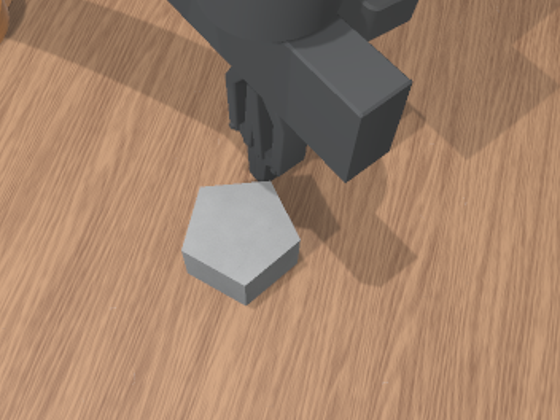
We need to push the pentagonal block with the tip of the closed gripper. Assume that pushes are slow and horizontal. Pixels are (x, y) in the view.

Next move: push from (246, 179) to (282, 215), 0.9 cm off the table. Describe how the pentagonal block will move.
It slides, and turns clockwise by about 35° (seen from above).
